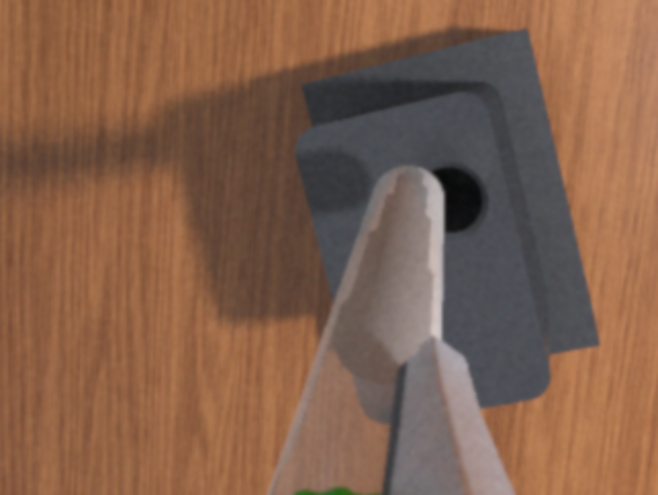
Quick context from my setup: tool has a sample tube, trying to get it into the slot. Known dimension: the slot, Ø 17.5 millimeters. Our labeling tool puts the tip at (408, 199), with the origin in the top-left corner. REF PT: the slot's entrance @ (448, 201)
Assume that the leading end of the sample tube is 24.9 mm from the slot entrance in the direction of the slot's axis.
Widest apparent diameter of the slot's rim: 68 px
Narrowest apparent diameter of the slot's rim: 66 px
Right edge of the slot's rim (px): (482, 202)
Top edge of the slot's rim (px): (448, 167)
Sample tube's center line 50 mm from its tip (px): (391, 294)
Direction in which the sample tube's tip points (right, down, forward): [0.00, -0.20, 0.98]
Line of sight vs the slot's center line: 14°
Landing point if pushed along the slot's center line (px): (425, 179)
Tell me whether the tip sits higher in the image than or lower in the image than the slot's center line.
Higher
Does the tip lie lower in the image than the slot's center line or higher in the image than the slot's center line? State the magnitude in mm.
Higher, 5.7 mm
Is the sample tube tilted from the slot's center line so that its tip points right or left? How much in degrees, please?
Left, 7°
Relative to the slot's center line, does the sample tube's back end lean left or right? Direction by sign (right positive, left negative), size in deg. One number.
7
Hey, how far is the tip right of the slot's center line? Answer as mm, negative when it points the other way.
-5.8
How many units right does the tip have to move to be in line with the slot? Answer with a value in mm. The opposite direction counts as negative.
5.8
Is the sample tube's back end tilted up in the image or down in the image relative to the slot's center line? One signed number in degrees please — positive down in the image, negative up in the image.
5
